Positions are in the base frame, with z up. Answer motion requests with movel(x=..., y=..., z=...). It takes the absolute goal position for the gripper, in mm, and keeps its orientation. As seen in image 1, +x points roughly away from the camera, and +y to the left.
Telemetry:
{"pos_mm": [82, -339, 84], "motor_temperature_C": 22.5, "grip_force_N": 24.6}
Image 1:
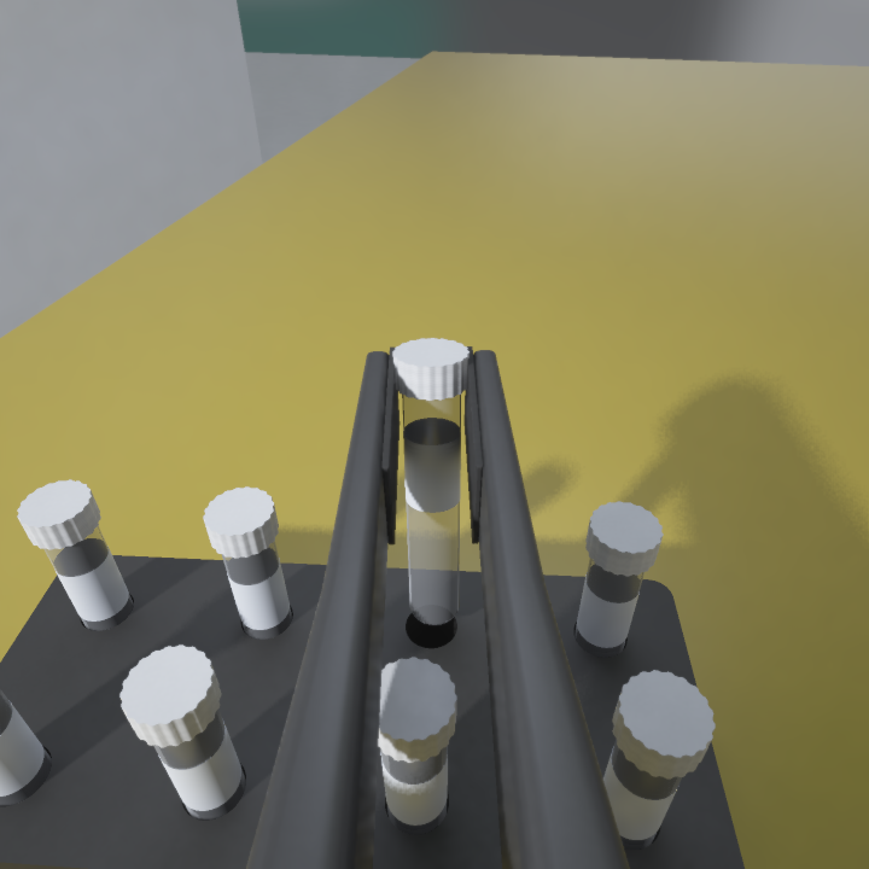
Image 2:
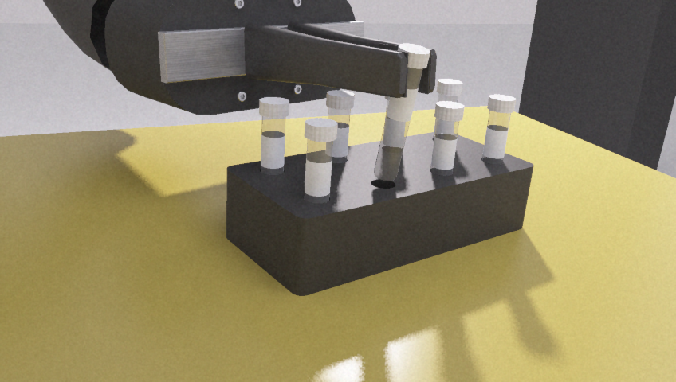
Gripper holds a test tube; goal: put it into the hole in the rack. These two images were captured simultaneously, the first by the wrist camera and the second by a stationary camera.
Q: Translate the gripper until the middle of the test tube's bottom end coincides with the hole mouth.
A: movel(x=81, y=-338, z=80)

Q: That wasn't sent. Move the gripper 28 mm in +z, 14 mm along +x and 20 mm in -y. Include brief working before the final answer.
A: Now at [82, -339, 84]
Move by [14, -20, 28]
x: 82 + 14 = 96
y: -339 - 20 = -359
z: 84 + 28 = 112
So: movel(x=96, y=-359, z=112)
